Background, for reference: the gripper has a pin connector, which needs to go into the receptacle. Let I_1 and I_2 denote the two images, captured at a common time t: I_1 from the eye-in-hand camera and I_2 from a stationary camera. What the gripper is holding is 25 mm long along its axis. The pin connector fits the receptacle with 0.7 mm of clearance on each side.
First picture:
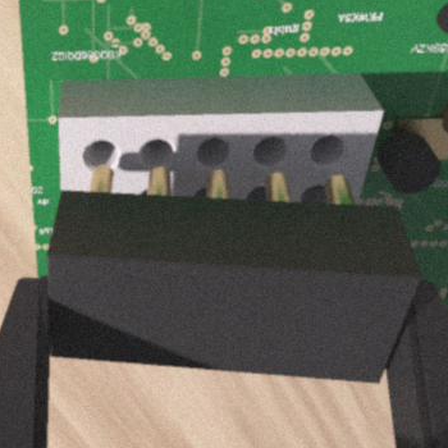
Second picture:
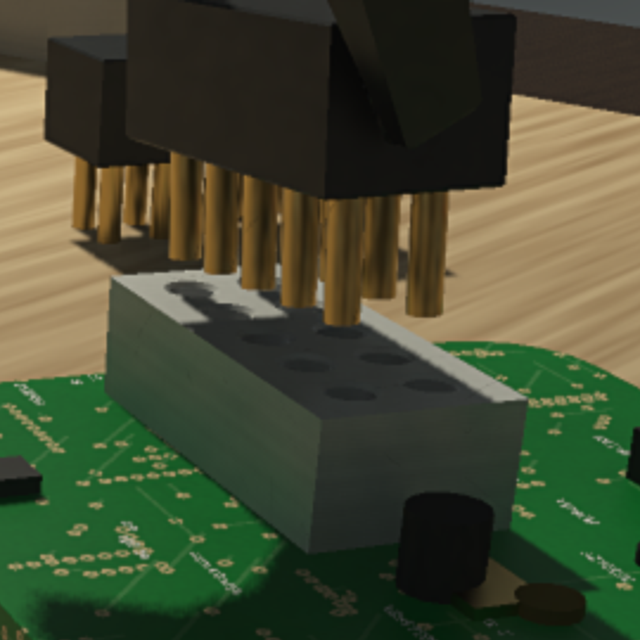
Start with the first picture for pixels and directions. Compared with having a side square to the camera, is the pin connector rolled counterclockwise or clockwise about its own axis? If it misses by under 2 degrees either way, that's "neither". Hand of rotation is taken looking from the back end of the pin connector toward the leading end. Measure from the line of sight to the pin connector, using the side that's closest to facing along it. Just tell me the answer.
Clockwise
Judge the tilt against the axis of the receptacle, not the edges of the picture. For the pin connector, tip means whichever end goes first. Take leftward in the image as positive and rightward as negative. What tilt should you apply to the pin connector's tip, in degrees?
5°
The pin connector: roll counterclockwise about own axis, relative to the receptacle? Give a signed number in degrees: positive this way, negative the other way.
-1
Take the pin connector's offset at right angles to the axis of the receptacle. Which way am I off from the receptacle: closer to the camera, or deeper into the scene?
Deeper into the scene.
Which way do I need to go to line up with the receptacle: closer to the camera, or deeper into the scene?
Closer to the camera.
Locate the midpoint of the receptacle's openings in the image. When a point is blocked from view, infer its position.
(210, 178)
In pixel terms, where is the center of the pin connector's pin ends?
(213, 203)
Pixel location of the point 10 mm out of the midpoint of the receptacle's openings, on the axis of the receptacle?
(219, 216)
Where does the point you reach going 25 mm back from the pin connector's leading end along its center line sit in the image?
(218, 321)
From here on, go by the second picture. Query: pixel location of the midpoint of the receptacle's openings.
(304, 333)
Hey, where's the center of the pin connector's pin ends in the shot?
(297, 283)
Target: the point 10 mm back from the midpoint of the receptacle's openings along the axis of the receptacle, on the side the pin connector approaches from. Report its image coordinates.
(314, 227)
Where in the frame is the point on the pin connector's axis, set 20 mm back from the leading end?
(304, 61)
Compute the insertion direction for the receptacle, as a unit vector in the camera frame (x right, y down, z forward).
[-0.03, 0.90, 0.43]
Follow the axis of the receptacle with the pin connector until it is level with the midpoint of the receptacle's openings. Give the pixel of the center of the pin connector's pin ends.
(292, 334)
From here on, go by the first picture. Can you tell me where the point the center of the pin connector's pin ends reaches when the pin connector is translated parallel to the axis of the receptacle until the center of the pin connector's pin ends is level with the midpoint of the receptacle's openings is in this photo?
(210, 185)
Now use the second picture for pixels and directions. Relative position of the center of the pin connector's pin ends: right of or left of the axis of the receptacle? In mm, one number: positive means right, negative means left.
-1.1
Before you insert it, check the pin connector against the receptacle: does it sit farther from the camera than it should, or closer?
Closer
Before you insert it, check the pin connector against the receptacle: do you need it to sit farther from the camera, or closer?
Farther
